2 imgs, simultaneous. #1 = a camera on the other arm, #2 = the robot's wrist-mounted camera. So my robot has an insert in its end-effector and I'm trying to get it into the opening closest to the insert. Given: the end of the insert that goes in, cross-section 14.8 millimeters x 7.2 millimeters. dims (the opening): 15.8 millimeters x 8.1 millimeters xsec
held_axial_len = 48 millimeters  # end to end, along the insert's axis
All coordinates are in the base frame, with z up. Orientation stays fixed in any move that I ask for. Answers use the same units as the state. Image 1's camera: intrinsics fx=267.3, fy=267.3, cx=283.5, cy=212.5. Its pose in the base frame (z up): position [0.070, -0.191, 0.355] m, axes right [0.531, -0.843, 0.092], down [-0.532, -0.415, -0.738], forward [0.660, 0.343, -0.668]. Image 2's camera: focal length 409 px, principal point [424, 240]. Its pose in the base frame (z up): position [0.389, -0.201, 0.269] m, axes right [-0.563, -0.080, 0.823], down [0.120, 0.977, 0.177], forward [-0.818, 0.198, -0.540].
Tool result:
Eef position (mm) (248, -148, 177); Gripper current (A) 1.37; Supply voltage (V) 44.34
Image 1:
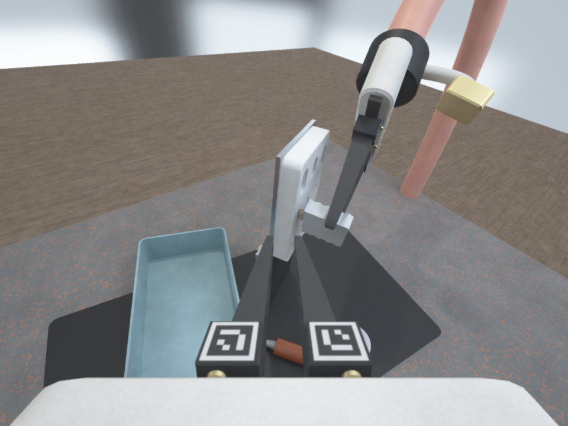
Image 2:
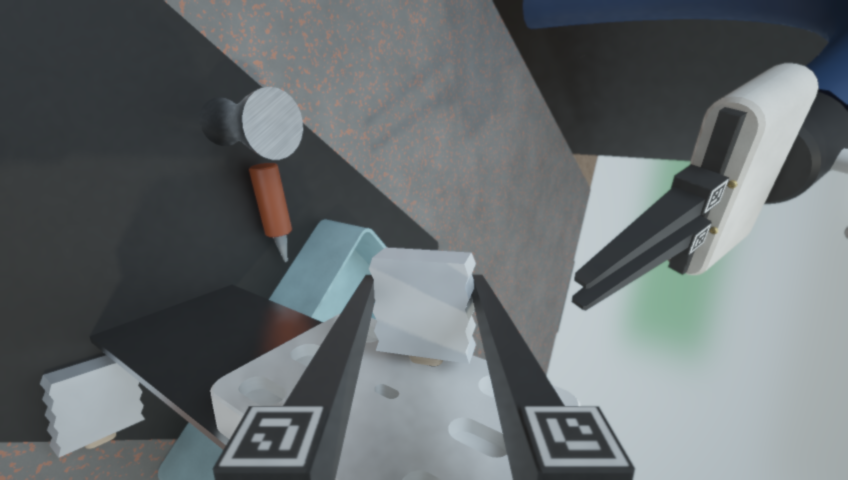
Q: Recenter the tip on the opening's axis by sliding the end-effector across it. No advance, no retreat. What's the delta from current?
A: (-2, 0, -2)
